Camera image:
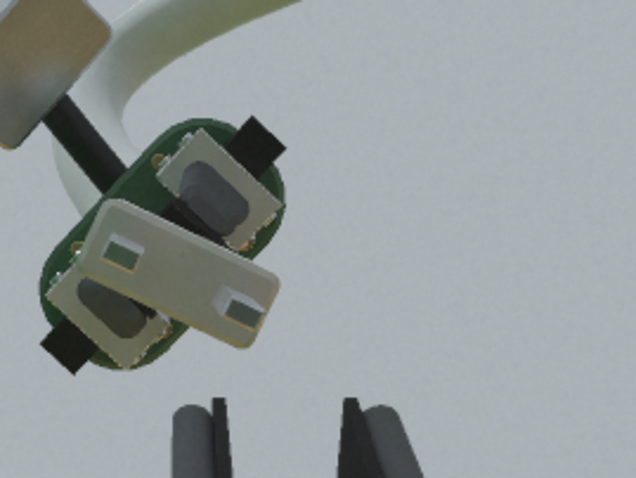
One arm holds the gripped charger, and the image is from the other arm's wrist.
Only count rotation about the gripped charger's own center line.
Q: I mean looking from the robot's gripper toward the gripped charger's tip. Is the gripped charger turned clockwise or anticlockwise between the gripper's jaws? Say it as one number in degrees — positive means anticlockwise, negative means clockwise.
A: -17.5

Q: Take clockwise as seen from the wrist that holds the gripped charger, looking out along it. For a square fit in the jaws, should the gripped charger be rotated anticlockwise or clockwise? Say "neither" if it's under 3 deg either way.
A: Anticlockwise
